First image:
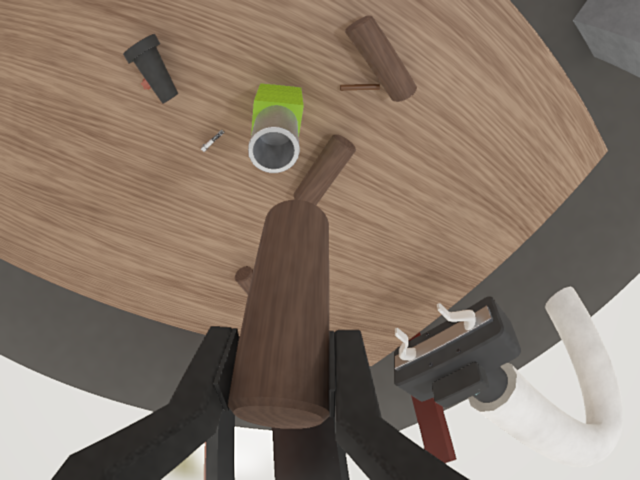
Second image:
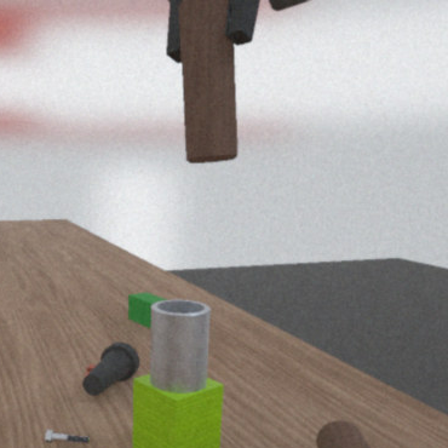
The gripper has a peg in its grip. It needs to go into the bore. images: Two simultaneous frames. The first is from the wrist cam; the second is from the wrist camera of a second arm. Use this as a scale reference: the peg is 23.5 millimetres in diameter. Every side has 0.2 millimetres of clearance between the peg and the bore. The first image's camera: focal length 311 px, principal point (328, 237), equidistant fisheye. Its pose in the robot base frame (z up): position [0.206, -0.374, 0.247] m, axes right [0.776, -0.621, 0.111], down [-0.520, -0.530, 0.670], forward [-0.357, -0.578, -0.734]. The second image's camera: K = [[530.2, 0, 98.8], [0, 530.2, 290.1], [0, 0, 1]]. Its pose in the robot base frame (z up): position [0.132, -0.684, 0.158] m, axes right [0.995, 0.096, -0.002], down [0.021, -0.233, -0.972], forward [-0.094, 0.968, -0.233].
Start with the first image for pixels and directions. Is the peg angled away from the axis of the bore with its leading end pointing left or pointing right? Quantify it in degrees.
right, 6.3 degrees
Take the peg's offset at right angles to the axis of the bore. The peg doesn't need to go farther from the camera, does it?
Yes, it does.
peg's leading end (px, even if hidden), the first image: (297, 223)
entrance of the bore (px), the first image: (273, 151)
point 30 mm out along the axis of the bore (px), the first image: (271, 178)
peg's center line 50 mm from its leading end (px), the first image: (284, 347)
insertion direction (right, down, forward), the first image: [-0.11, -0.67, 0.73]
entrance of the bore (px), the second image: (180, 306)
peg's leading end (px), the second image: (211, 161)
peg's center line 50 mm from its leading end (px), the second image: (207, 46)
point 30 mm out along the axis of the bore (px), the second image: (182, 247)
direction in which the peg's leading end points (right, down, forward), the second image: [0.07, 0.99, 0.15]
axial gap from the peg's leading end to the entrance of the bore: 70.6 mm
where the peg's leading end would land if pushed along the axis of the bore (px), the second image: (205, 309)
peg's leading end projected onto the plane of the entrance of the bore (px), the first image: (293, 142)
